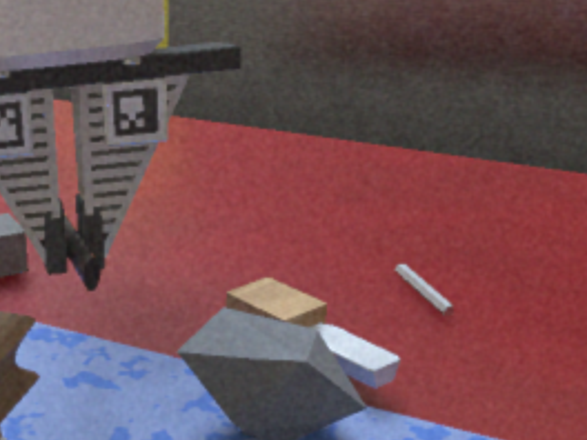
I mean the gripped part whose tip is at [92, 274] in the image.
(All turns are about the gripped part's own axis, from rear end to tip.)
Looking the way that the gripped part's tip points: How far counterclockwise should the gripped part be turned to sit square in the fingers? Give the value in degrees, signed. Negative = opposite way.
-7
